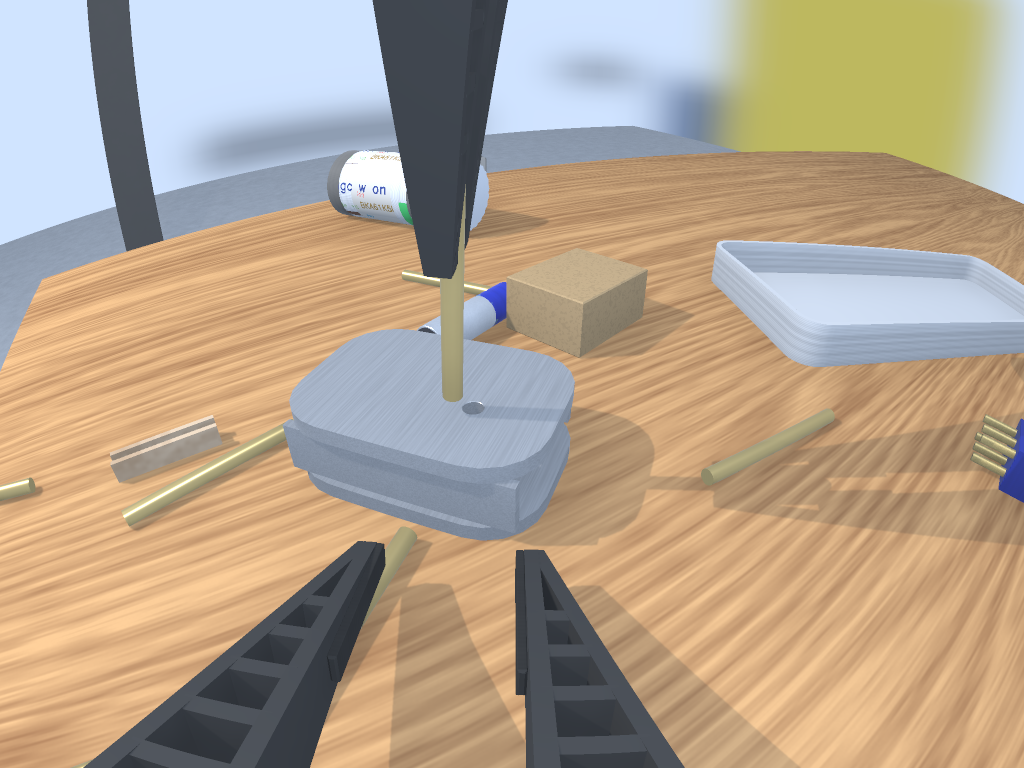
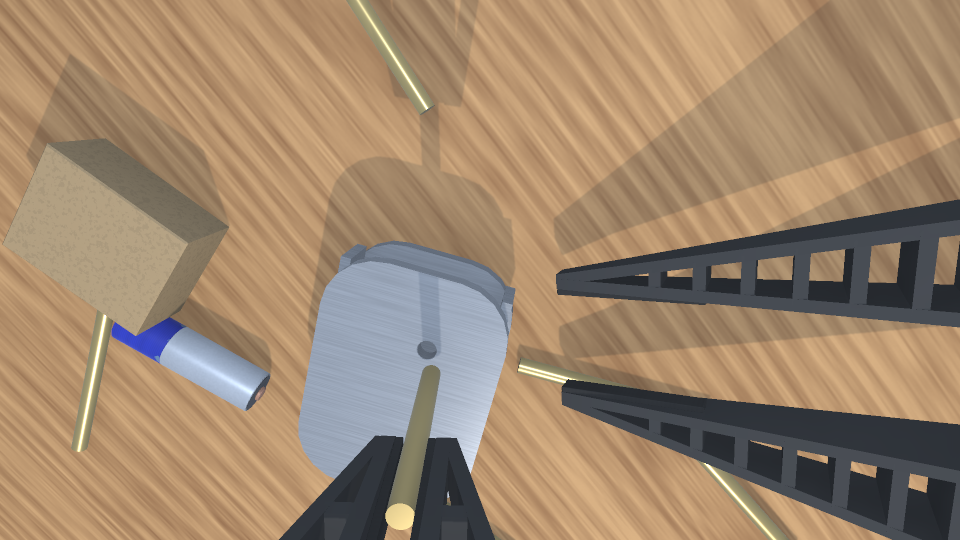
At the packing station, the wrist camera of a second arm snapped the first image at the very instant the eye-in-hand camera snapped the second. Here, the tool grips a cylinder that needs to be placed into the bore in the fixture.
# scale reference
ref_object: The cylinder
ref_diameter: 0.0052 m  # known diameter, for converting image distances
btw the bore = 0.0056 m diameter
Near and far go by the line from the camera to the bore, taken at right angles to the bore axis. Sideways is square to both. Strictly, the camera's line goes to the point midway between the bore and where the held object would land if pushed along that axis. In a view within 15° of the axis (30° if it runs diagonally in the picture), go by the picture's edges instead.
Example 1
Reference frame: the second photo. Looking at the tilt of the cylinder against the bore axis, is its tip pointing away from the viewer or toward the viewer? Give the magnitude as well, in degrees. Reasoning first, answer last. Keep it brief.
Tip at (431, 373)
50 mm back along its center line: (409, 476)
If it were straight, that would be at (380, 490)
The difference has a component of 22.8 px toward the viewer
At about 4.3 px/mm, that's 22.8 / 4.3 = 5.3 mm
Its back end leans asin(5.3 / 50) = 6° that way, so its tip points away from the viewer
Answer: Away, 6°
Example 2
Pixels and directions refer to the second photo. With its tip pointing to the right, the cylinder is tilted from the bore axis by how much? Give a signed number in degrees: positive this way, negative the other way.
-4
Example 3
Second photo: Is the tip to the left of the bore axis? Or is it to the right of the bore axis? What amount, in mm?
Right, 3.9 mm
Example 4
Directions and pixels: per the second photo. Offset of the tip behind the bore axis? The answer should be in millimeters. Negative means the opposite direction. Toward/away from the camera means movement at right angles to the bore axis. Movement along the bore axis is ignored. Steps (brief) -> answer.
The second photo: tip at (431, 373), bore at (426, 350)
The first photo: tip at (452, 395), bore at (473, 407)
Let g be the gap along the axis, d the offset away from the second photo's camera, and s the offset to the right in the second photo
s ≈ 3.9 mm
In the second photo it looks 5.2 mm out along the axis: 0.46 g + 0.89 d - 0.02 s = 5.2
In the first photo it looks 3.4 mm out along the axis: 0.82 g + 0.32 d - 0.48 s = 3.4
Solving: g = 5.2 mm, d = 3.3 mm
Answer: 3.3
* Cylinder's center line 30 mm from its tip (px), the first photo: (452, 290)
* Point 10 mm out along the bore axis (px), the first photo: (471, 374)
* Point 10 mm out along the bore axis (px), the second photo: (419, 365)
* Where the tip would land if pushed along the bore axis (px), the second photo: (434, 365)
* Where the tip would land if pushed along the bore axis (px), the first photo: (453, 411)
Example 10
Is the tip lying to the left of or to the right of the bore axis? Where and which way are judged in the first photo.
Left
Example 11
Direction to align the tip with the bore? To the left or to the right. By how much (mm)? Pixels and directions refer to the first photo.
Right, 5.0 mm
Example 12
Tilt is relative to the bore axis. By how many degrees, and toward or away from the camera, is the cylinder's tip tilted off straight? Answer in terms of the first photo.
7 degrees, away from the camera.
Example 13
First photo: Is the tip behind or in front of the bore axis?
In front
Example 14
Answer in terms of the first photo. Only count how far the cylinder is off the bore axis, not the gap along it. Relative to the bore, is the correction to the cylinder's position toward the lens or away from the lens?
Away from the lens
